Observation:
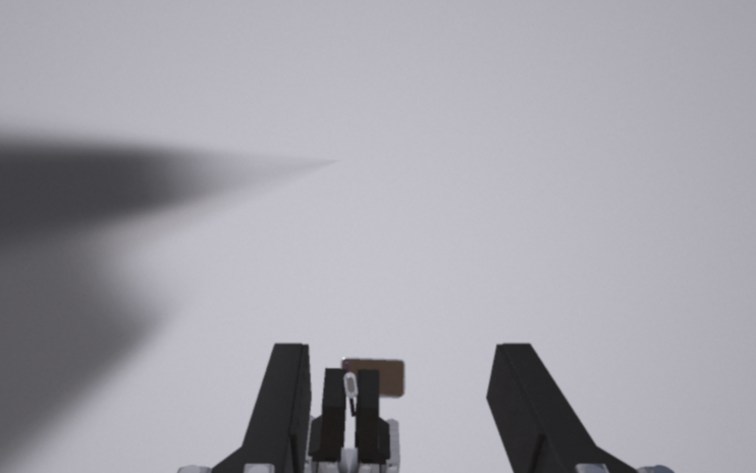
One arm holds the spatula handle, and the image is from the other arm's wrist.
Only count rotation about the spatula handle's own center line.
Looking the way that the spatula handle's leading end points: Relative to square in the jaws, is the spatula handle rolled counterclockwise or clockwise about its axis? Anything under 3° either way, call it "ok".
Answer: clockwise
